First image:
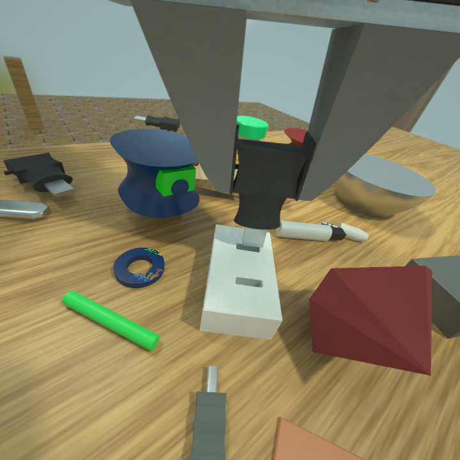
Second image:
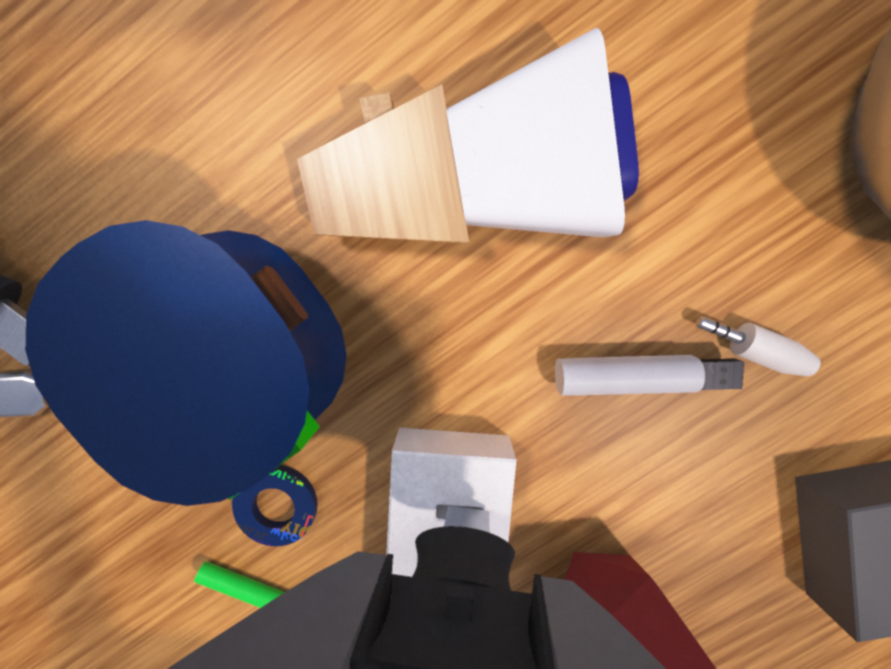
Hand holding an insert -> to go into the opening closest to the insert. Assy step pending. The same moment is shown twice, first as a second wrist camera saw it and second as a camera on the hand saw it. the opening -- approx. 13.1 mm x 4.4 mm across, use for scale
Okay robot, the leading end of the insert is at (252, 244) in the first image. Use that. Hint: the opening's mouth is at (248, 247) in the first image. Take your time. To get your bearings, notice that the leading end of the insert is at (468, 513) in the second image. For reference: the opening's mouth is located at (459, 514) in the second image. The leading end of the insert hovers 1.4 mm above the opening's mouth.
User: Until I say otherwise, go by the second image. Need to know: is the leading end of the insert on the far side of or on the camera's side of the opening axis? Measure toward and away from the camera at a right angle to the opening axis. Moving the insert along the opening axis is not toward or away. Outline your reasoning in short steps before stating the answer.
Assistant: The second image: leading end at (468, 513), opening at (459, 514)
The first image: leading end at (252, 244), opening at (248, 247)
Let g be the gap along the axis, d the offset away from the second image's camera, and s the offset to the right in the second image
s ≈ 2.5 mm
In the second image it looks -0.2 mm out along the axis: 0.5 g + 0.86 d - 0.02 s = -0.2
In the first image it looks 2.2 mm out along the axis: 0.74 g - 0.63 d + 0.21 s = 2.2
Solving: g = 1.4 mm, d = -1.0 mm
Answer: Camera's side
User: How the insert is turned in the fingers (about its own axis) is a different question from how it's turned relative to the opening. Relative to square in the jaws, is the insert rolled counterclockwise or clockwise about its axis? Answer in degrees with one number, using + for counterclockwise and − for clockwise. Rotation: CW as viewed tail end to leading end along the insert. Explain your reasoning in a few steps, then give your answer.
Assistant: Across its leading end, its midline runs from (447, 510) to (488, 515)
Square in the fingers, that would run from (447, 510) to (488, 515)
So it's rolled about 0°
Answer: 0
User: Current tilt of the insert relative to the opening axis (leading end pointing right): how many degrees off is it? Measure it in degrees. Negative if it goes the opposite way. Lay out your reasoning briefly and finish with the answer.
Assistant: Leading end at (468, 513)
30 mm back along its center line: (460, 587)
If it were straight, that would be at (472, 588)
The difference has a component of 11.5 px left
At about 4.68 px/mm, that's 11.5 / 4.68 = 2.5 mm
Its tail end leans asin(2.5 / 30) = 5° that way, so its leading end points right
Answer: 5
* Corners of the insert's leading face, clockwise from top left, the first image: (242, 242), (262, 244), (262, 247), (242, 245)
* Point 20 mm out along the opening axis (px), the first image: (256, 219)
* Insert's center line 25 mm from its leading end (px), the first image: (259, 208)
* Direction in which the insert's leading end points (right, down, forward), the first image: [-0.08, 0.77, 0.63]
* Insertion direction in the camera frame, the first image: [-0.16, 0.76, 0.63]
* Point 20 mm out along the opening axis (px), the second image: (460, 559)
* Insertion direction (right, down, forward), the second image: [0.02, -0.16, 0.99]
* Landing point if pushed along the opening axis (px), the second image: (467, 510)
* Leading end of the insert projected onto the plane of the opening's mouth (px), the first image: (252, 246)
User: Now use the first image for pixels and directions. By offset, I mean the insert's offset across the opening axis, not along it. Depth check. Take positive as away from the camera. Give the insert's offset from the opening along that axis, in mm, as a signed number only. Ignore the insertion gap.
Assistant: +1.7
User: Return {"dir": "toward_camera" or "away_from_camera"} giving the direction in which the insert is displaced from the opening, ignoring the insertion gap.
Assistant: {"dir": "away_from_camera"}
